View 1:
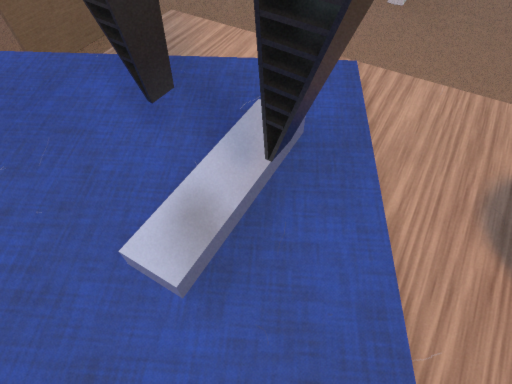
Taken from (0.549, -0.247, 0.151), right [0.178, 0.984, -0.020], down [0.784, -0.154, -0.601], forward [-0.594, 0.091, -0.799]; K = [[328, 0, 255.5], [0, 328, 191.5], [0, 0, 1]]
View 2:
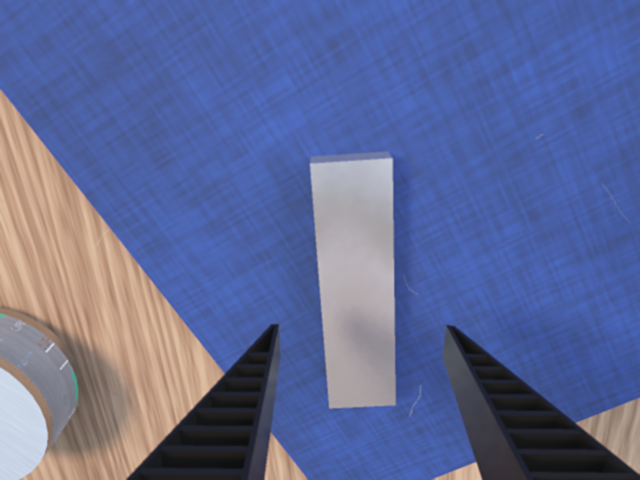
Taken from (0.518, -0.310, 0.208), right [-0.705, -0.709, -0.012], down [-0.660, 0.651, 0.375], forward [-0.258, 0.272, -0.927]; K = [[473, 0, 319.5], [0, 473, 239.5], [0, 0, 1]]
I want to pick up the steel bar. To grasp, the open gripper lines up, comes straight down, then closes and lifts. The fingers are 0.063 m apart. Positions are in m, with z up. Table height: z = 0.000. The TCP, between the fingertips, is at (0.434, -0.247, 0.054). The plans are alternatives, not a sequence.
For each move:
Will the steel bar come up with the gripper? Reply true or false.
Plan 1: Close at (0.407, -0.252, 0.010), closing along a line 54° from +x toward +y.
false
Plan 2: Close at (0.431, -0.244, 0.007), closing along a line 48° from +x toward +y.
true
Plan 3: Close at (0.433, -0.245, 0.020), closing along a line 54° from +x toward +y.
false
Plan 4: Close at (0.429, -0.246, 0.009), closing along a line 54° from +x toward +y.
true
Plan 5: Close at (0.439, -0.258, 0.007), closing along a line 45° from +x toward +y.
true
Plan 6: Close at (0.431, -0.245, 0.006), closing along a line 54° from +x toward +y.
true
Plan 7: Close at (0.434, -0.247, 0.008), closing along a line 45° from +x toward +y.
true
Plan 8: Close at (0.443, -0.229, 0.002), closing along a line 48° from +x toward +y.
false
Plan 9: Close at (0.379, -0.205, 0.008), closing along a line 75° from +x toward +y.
false
